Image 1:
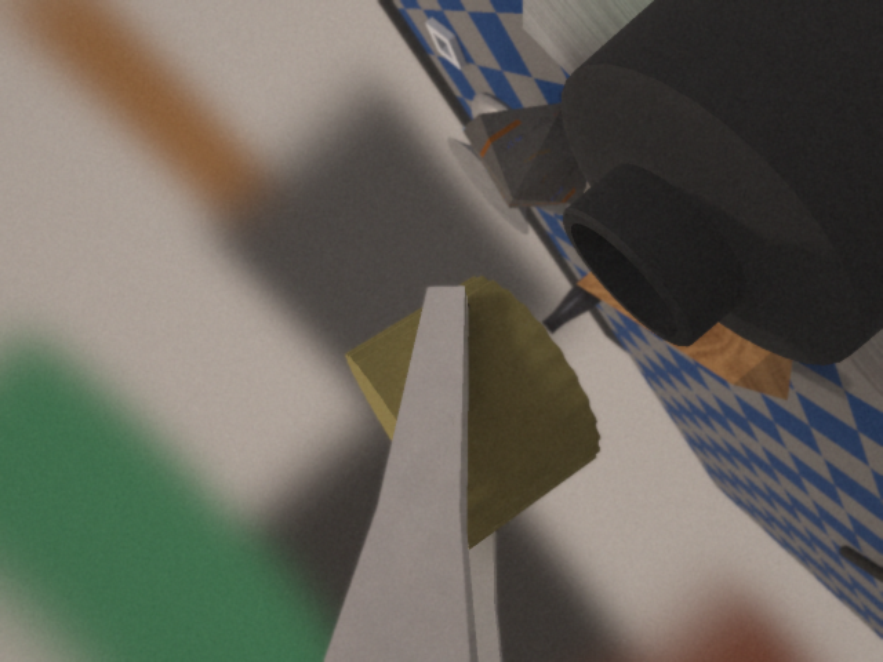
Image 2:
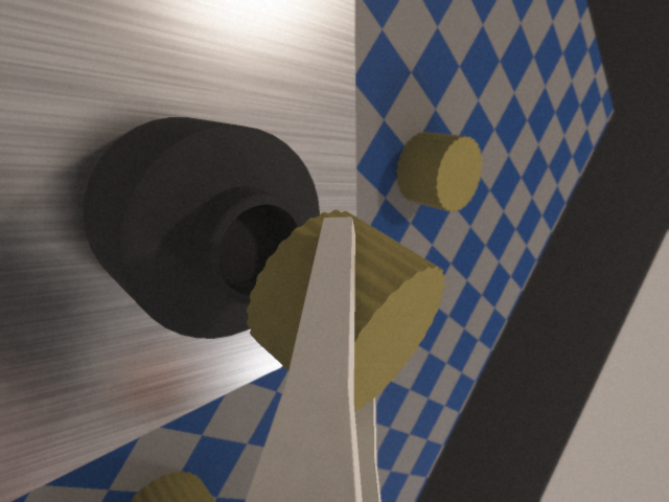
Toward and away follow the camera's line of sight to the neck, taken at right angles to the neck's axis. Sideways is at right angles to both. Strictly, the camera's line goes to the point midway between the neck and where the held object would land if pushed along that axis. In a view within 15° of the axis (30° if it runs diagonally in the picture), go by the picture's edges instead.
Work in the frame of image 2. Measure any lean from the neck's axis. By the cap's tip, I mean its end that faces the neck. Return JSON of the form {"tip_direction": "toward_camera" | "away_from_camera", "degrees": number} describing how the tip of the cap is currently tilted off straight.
{"tip_direction": "toward_camera", "degrees": 16.0}

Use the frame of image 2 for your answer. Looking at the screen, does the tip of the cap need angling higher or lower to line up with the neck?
Lower

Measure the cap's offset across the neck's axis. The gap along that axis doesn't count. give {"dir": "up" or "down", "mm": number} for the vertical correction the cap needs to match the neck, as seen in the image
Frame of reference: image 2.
{"dir": "up", "mm": 1.1}
